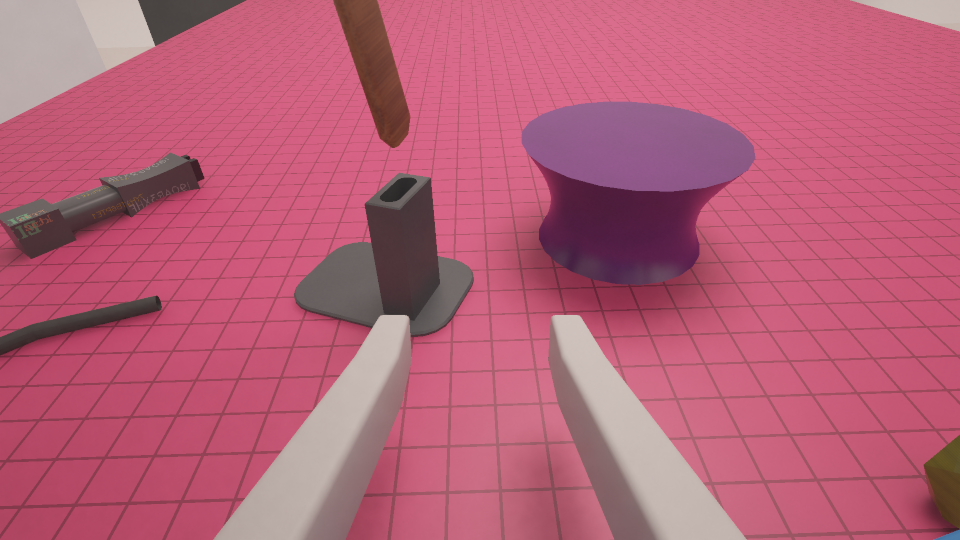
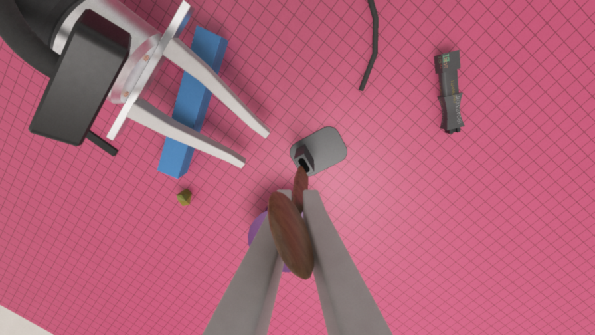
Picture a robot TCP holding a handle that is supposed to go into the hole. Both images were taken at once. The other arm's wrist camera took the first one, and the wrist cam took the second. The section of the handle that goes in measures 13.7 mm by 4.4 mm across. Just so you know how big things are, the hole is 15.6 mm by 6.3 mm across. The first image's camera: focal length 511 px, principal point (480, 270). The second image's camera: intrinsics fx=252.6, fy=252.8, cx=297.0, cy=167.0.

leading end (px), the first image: (399, 139)
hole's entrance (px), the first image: (398, 189)
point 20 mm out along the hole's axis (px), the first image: (389, 121)
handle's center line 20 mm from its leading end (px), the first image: (377, 67)
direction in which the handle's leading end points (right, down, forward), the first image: [0.17, 0.72, 0.68]
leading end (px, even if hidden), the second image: (303, 172)
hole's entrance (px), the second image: (304, 165)
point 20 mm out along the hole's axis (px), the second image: (303, 172)
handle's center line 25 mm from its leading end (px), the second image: (302, 176)
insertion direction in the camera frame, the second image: [0.06, -0.30, 0.95]
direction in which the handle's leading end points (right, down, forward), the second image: [0.05, -0.12, 0.99]
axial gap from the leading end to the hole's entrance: 14.3 mm
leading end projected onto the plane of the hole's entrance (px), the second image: (304, 167)
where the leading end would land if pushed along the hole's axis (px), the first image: (405, 186)
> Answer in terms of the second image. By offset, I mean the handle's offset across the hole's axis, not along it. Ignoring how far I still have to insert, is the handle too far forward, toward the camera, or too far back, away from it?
It's too far back.
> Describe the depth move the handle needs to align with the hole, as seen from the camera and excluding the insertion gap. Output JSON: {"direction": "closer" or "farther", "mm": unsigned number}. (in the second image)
{"direction": "closer", "mm": 2.1}
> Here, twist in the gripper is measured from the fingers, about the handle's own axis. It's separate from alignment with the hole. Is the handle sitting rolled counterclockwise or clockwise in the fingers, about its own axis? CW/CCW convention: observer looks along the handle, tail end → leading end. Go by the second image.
counterclockwise
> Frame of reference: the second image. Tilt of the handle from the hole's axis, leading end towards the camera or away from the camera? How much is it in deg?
11° away
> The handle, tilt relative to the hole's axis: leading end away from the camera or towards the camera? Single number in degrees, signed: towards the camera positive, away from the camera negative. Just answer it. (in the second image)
-11
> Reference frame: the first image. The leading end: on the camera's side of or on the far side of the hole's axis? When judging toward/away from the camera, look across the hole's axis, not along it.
far side
